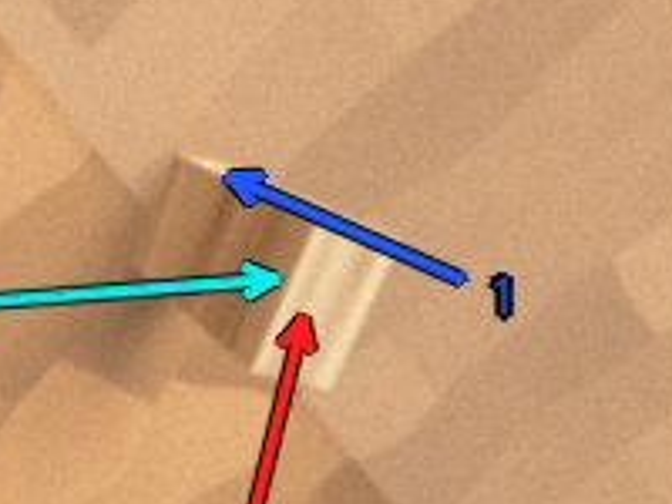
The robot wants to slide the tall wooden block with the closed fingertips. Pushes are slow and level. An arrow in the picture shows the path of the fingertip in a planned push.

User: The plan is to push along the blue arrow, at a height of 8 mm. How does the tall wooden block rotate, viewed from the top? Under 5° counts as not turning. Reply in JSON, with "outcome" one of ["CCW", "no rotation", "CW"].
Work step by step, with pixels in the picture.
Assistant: The push goes from [460, 279] to [231, 177].
In the picture, it goes mostly left.
The center of mass is at [241, 255]. Projected to the push's height, it's at [194, 225].
The push's line passes above the center of mass.
Pushing left, above the center of mass, turns it counterclockwise.
Answer: {"outcome": "CCW"}
